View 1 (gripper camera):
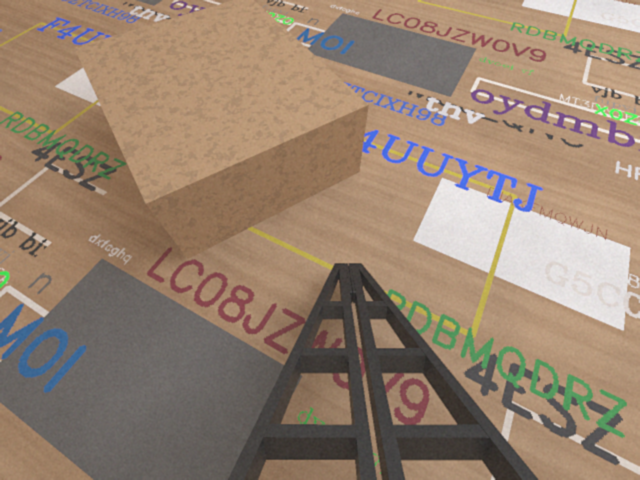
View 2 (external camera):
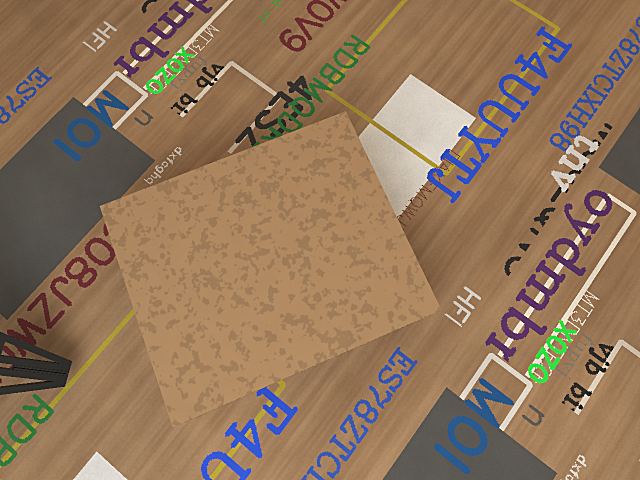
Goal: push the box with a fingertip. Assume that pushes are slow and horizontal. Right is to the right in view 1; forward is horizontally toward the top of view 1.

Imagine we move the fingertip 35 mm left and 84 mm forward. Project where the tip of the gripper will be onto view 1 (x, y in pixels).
(274, 122)

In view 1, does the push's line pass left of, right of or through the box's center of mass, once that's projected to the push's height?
Right of it

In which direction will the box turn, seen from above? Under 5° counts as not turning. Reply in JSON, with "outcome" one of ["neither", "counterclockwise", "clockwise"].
{"outcome": "counterclockwise"}
